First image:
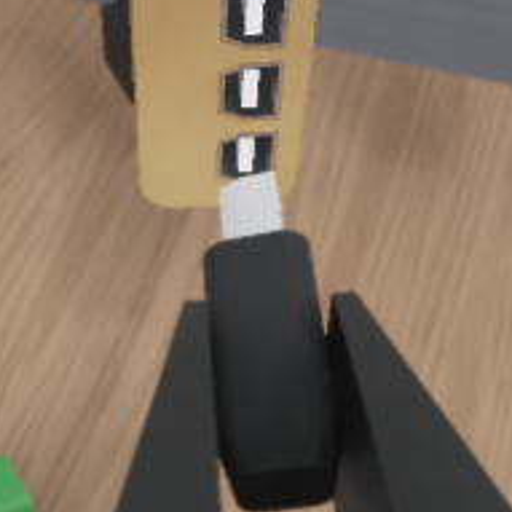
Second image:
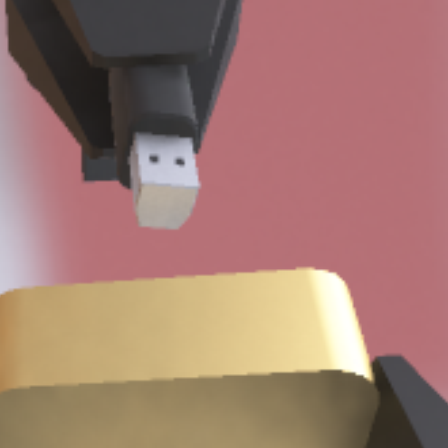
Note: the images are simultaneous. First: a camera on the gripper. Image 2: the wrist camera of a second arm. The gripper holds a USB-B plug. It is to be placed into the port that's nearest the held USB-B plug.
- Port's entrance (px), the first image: (250, 92)
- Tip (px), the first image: (250, 198)
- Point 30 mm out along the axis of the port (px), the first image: (267, 226)
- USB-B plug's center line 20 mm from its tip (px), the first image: (262, 309)
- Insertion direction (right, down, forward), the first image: [0.02, -0.78, 0.63]
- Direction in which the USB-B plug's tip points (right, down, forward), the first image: [0.02, -0.78, 0.63]
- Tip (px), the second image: (164, 207)
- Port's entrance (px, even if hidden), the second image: (169, 330)
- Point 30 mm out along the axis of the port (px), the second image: (151, 179)
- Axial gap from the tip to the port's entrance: 26.3 mm
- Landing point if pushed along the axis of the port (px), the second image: (181, 341)
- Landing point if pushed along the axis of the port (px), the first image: (237, 83)
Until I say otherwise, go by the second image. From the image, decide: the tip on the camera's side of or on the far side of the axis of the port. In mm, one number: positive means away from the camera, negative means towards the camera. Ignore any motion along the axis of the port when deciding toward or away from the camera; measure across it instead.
+2.2
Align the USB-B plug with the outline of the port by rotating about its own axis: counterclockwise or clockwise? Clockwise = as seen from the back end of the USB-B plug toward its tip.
Clockwise
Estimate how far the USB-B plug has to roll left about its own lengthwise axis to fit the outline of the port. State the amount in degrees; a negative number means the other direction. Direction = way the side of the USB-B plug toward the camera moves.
+11.6
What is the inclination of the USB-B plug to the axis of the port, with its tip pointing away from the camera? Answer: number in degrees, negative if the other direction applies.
0.0
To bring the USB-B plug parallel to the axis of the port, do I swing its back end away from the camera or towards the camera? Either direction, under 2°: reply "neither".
neither
